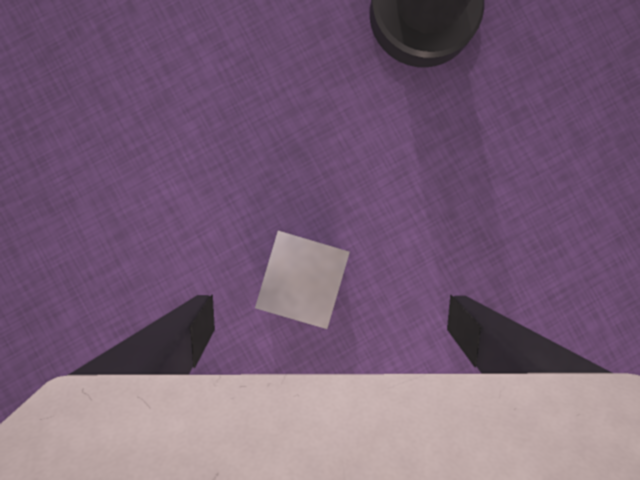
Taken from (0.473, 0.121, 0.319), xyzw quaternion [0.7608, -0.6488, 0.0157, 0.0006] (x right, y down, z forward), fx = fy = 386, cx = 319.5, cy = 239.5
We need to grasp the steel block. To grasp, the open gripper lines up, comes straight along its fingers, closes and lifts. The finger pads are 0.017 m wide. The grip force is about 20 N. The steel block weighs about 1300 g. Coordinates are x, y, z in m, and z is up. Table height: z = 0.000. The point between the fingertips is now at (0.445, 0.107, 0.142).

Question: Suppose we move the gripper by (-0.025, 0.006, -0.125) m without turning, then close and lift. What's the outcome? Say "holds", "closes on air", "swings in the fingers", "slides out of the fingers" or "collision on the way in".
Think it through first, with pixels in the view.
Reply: Open fingertips: (241, 316) and (379, 316)
Their height above the table: 0.017 m
Way in: clear.
The fingers overlap it by 0.030 m from their tips.
They meet a corner or a slope.
That's too steep for friction to hold.
Answer: slides out of the fingers
